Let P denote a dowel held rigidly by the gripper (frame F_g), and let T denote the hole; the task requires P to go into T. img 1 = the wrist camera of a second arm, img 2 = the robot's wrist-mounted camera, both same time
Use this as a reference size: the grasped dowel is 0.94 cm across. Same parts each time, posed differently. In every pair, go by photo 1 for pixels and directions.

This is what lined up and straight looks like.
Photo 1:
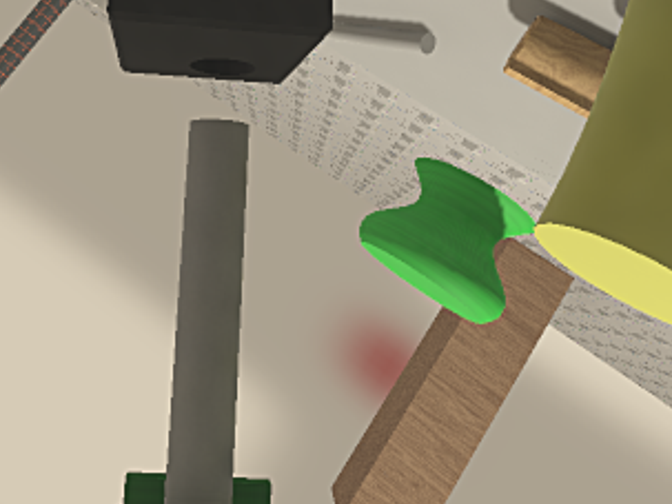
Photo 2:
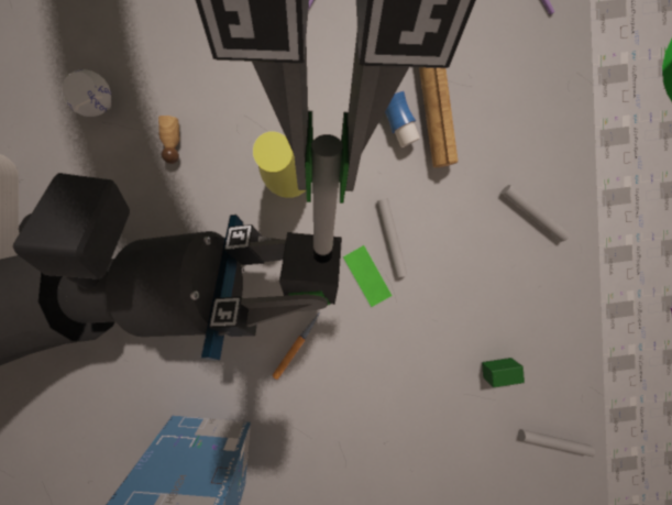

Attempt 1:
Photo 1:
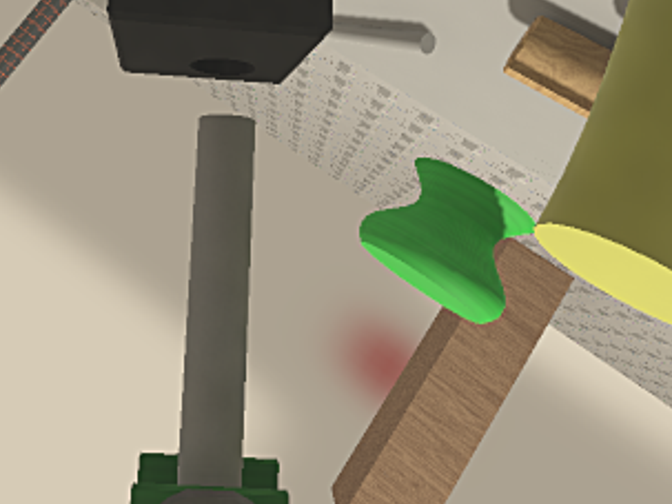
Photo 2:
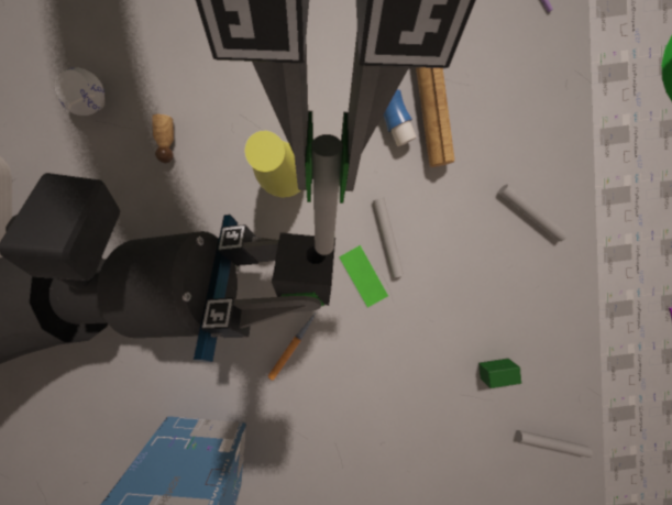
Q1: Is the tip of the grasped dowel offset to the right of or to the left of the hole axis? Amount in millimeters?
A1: Right, 1.2 mm

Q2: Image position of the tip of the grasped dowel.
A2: (227, 119)

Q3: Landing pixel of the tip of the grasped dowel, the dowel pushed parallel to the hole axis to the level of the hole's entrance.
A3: (229, 74)

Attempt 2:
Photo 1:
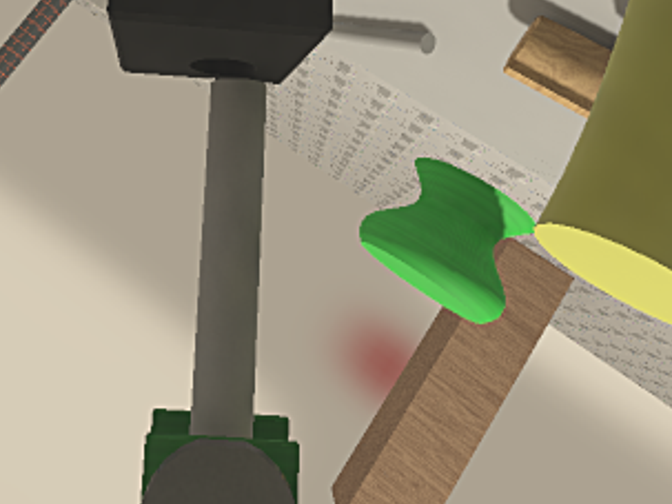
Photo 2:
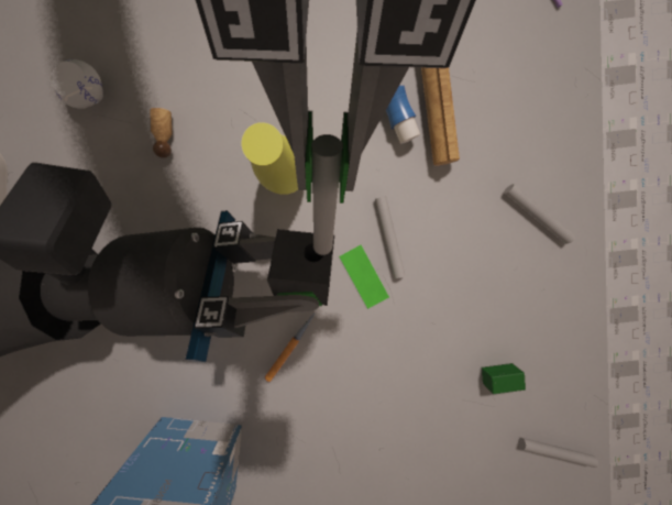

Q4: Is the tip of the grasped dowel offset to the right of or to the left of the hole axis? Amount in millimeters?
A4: Right, 2.8 mm

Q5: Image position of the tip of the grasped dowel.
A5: (238, 84)

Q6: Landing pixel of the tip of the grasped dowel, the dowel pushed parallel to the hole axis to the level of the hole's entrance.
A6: (239, 75)

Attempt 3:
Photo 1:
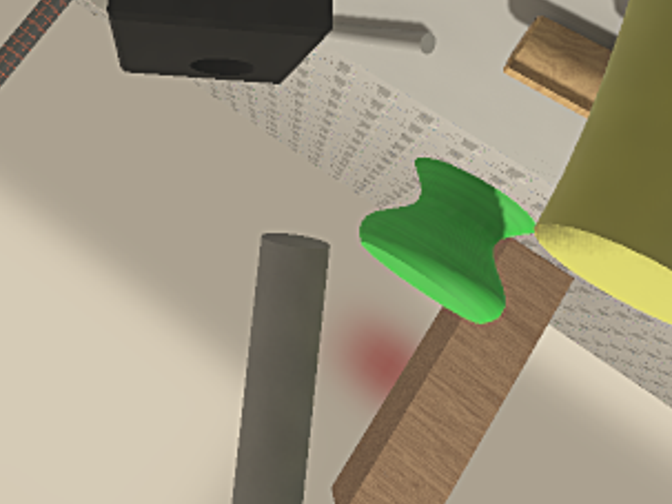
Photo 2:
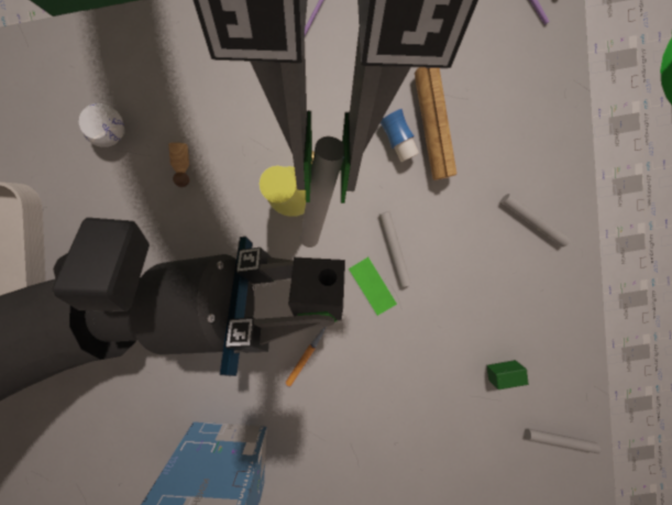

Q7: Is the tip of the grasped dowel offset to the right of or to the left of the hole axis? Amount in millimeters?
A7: Right, 11.8 mm

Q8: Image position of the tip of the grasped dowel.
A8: (295, 240)

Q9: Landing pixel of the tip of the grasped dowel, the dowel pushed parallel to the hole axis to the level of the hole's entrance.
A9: (300, 57)

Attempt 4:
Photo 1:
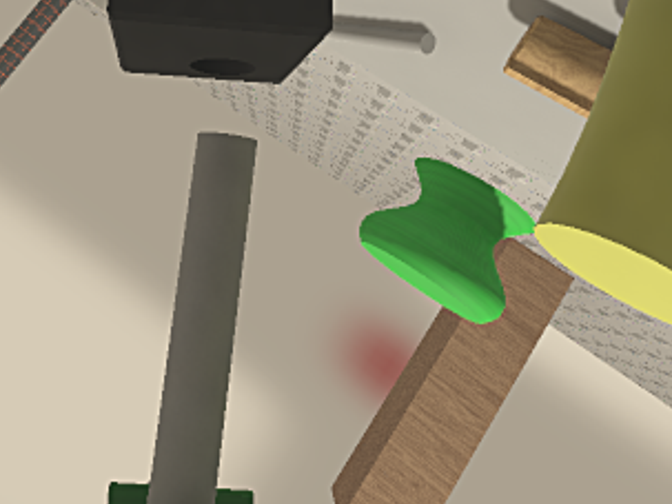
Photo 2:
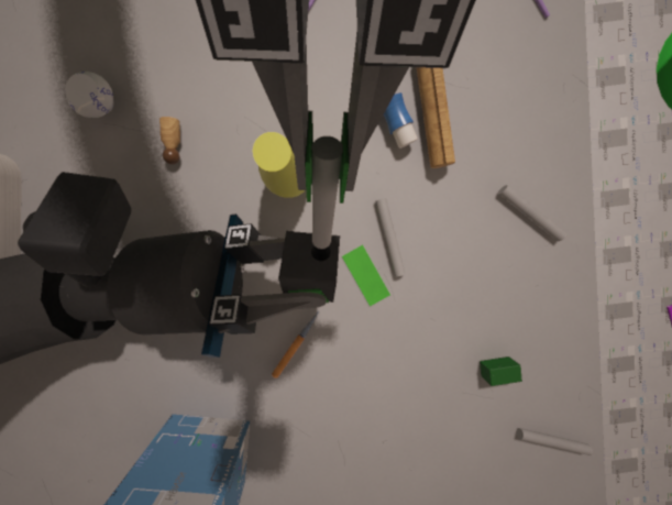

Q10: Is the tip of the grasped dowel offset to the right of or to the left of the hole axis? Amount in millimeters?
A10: Right, 1.4 mm

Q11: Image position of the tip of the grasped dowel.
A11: (227, 137)

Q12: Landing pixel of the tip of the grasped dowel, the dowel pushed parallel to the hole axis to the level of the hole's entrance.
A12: (231, 68)
